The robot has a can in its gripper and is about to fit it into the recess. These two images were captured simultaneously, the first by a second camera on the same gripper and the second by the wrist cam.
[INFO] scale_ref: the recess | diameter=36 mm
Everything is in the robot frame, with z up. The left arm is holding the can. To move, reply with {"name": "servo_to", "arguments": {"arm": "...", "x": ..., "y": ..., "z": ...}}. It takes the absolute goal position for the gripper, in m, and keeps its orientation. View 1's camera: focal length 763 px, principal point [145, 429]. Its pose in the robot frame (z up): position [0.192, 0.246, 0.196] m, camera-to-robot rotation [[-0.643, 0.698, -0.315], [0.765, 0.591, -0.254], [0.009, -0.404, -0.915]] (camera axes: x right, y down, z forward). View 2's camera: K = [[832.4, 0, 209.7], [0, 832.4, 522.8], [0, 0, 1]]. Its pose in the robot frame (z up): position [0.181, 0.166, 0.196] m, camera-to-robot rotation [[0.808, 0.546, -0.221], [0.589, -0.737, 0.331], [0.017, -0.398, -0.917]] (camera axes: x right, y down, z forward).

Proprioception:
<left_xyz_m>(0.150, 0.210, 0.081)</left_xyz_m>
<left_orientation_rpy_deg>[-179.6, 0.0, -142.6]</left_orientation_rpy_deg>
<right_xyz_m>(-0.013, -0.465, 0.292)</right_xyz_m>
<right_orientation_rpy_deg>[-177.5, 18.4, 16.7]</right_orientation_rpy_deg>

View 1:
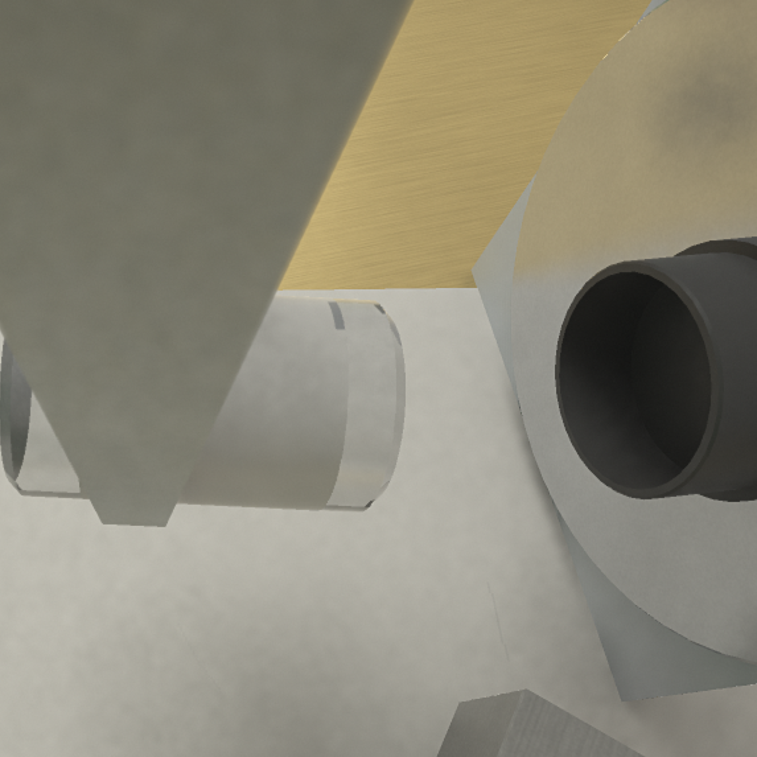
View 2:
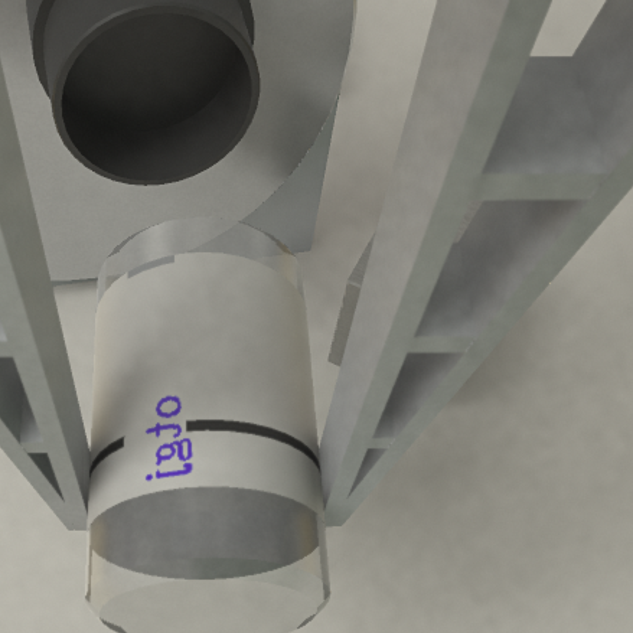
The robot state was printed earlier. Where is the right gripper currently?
(-0.013, -0.465, 0.292)

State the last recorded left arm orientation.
[-179.6, 0.0, -142.6]

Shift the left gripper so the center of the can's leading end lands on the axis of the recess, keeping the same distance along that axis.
{"name": "servo_to", "arguments": {"arm": "left", "x": 0.150, "y": 0.210, "z": 0.080}}
